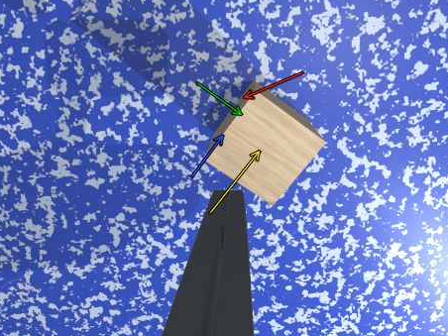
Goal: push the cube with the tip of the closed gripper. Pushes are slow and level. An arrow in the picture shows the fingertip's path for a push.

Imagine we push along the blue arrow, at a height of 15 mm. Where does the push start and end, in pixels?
From (191, 176) to (222, 136)

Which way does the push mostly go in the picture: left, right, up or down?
up

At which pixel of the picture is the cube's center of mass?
(262, 137)

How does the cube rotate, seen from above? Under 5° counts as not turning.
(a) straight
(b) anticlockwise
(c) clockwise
c
